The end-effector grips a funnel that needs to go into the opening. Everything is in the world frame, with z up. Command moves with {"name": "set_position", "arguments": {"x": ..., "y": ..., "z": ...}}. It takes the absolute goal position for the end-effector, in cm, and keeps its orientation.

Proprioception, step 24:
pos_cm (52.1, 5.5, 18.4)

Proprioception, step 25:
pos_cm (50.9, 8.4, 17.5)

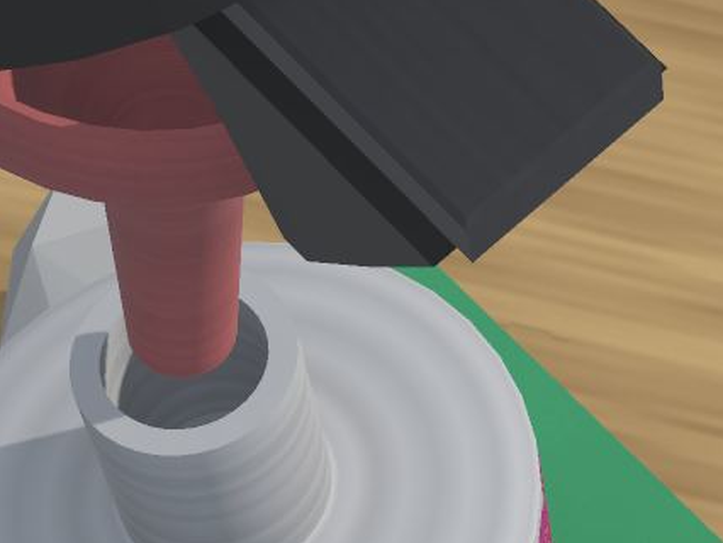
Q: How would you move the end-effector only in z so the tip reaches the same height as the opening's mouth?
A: {"name": "set_position", "arguments": {"x": 50.9, "y": 8.4, "z": 17.0}}
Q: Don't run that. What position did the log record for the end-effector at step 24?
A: (52.1, 5.5, 18.4)
